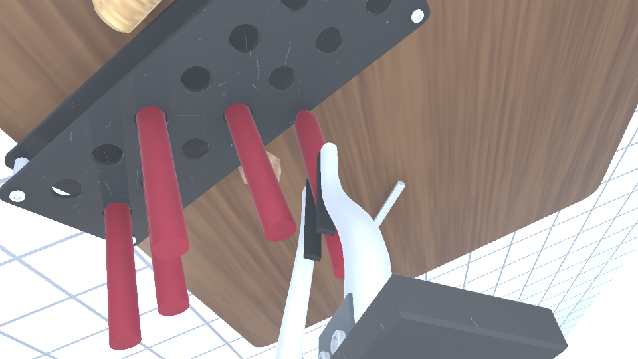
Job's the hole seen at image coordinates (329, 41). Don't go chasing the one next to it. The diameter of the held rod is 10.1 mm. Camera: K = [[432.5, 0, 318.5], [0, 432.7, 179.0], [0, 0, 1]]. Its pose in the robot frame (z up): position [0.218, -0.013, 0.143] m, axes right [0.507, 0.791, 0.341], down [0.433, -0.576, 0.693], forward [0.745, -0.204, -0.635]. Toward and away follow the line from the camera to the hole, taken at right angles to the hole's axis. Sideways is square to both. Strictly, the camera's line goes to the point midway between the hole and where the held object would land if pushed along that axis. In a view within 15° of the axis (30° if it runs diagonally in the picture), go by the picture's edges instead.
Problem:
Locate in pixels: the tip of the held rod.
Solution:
(303, 115)

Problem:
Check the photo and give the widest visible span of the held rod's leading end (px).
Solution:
14 px

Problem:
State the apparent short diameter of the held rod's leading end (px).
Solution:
12 px

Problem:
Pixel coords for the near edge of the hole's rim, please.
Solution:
(323, 30)

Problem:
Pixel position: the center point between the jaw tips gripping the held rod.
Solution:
(319, 168)

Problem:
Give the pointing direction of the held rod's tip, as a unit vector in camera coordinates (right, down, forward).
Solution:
[-0.20, -0.68, 0.71]

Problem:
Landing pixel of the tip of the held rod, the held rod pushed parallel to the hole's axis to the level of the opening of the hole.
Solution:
(303, 114)

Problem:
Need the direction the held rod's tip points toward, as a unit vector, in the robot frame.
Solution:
[0.13, 0.09, -0.99]

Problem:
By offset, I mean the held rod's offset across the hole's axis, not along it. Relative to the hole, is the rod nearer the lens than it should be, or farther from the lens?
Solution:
Farther

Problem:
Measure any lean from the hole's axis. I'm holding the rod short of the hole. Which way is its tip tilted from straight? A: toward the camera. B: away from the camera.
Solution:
B

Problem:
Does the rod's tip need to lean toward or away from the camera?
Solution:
It needs to lean toward the camera.

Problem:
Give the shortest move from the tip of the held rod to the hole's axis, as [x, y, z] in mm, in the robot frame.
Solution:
[-20.6, 26.8, 0.0]

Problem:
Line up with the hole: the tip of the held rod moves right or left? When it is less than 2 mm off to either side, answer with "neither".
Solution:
Right

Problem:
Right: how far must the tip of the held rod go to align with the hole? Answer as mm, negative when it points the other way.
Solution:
24.2

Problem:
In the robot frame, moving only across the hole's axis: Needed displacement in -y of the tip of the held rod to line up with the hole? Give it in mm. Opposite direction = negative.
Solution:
-26.8

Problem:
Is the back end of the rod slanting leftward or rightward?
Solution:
It slants leftward.

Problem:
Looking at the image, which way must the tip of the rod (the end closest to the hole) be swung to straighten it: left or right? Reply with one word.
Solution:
left
